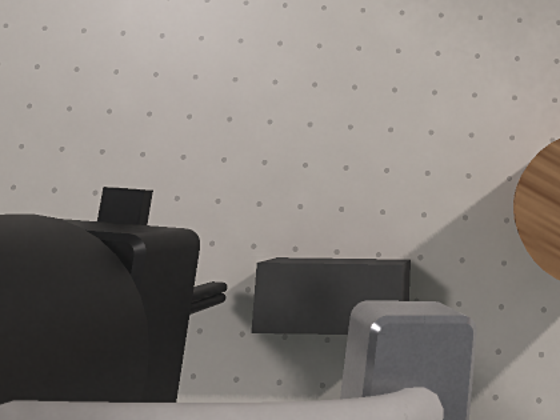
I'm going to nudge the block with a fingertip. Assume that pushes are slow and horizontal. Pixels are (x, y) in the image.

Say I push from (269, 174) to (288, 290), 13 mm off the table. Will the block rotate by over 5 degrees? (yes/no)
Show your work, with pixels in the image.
In the image, it goes mostly down.
The center of mass is at (335, 294).
The push's line passes left of the center of mass.
Pushing down, left of the center of mass, turns it counterclockwise.
Answer: yes
